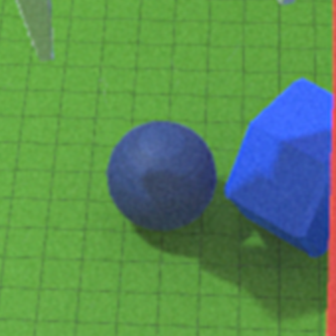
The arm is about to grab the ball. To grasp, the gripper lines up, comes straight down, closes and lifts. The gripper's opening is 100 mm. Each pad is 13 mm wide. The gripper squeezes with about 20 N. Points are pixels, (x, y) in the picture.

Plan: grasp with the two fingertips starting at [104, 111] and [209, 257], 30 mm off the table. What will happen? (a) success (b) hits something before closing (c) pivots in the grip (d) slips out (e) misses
a
